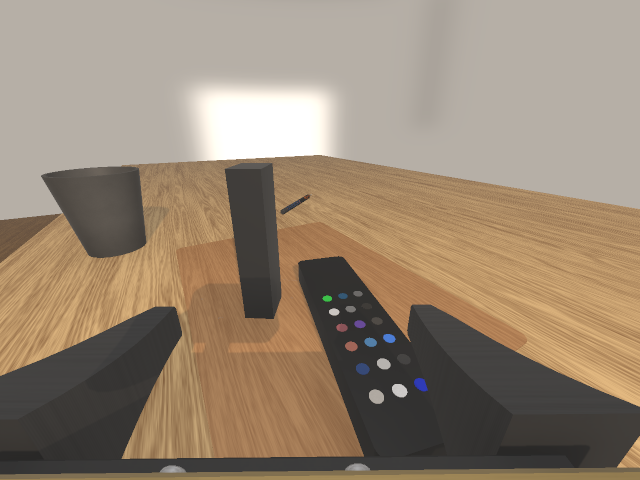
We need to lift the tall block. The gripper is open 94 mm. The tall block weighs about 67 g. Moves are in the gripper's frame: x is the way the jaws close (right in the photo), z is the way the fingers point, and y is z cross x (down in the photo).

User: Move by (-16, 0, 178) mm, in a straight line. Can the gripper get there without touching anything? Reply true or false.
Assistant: false

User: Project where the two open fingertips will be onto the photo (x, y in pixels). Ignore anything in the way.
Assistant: (246, 204) and (338, 204)

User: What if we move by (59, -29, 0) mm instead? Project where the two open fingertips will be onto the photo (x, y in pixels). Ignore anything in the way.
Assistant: (325, 256) and (579, 254)

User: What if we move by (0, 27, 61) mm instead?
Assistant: (231, 291) and (374, 290)

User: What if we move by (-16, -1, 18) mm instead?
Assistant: (162, 293) and (363, 292)

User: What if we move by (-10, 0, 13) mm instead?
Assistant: (170, 301) and (377, 299)
